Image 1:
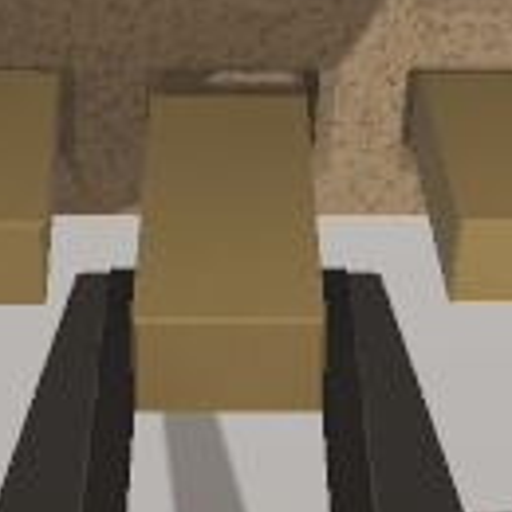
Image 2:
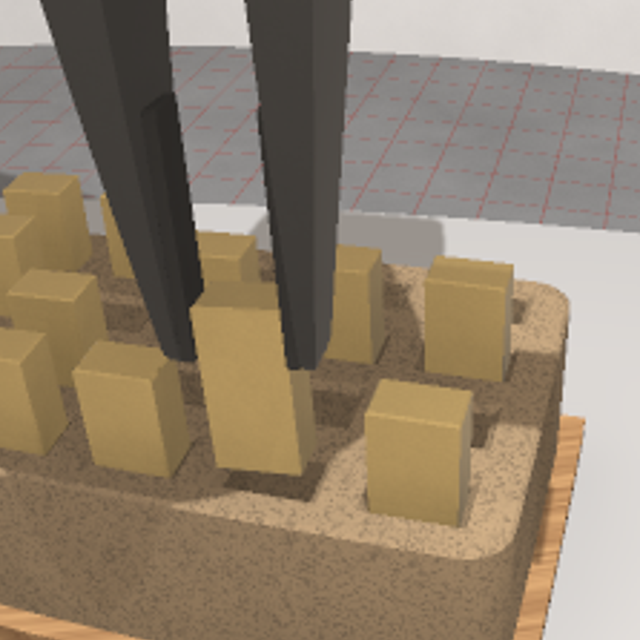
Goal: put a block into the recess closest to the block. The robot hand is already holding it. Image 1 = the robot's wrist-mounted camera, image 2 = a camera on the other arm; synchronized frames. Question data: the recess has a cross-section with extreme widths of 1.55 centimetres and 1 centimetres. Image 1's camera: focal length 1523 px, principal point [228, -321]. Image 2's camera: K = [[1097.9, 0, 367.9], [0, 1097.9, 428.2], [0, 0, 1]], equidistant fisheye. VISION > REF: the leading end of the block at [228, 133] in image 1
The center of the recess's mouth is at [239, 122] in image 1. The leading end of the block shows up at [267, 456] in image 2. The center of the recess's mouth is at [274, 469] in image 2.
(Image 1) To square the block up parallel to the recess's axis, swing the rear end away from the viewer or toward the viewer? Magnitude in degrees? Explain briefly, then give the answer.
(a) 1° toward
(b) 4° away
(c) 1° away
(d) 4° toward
If it were straight, the block would be seen about 39° from end-on
It's seen about 35° from end-on
Its rear end leans 39 - 35 = 4° toward the viewer, so its tip points away from the viewer
So: b
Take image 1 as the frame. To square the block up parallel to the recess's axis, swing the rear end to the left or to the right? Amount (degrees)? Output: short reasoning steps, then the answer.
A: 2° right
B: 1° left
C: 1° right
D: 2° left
Tip at [228, 133]
30 mm back along its center line: [228, 362]
If it were straight, that would be at [247, 384]
The difference has a component of 16.9 px to the left
At about 12.82 px/mm, that's 16.9 / 12.82 = 1.3 mm
Its rear end leans asin(1.3 / 30) = 2° that way, so its tip points to the right
So: A
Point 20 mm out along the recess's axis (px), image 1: [252, 273]
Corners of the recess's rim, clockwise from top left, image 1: [161, 80], [321, 81], [315, 163], [158, 163]
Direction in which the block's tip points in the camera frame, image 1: [0.00, -0.31, 0.95]
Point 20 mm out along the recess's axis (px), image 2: [263, 374]
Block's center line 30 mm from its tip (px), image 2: [245, 298]
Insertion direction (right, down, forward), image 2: [0.03, 0.77, 0.63]
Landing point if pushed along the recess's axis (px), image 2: [268, 466]
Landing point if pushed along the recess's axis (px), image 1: [227, 118]
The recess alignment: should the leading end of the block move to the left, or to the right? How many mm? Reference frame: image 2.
Right, 0.9 mm
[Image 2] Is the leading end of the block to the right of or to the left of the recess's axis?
Left
